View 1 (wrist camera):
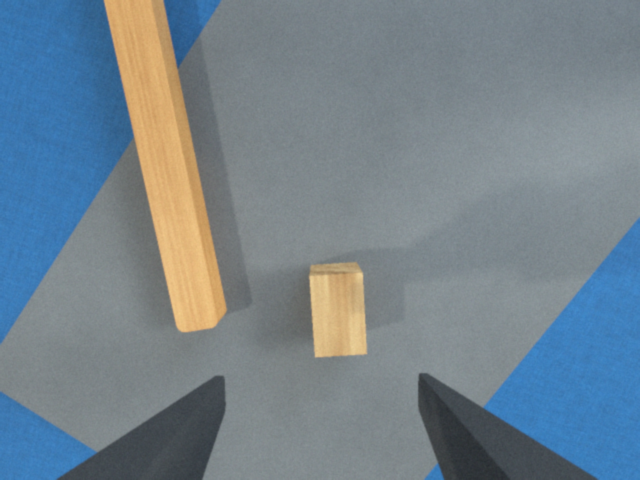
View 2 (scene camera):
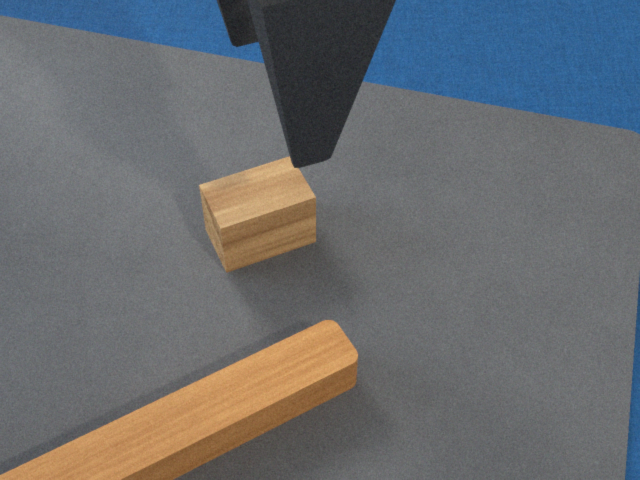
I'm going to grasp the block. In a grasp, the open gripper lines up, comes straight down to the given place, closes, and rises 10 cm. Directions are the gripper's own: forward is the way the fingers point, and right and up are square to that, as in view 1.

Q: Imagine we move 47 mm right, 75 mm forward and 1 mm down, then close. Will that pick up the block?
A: No
